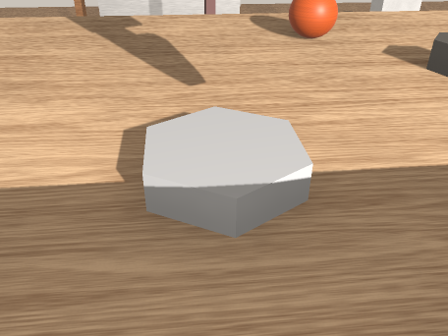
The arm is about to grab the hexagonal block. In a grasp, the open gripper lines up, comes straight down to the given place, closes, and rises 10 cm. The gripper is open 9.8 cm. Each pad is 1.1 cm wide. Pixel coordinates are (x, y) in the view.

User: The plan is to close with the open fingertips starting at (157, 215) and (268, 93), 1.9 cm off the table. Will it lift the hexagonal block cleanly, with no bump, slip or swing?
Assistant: No
